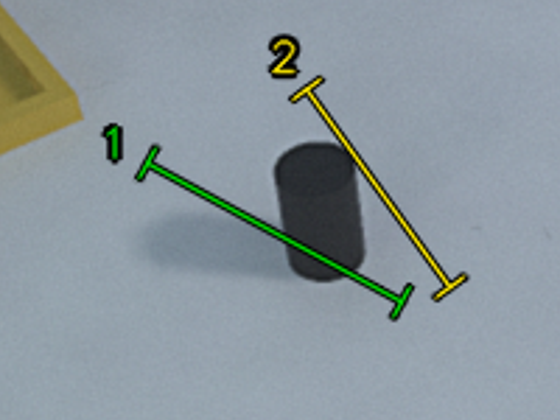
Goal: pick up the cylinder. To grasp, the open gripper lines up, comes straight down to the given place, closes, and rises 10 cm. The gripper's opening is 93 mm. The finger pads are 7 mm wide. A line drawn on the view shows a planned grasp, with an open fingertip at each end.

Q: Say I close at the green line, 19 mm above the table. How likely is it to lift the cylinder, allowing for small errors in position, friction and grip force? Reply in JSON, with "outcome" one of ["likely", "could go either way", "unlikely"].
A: {"outcome": "unlikely"}
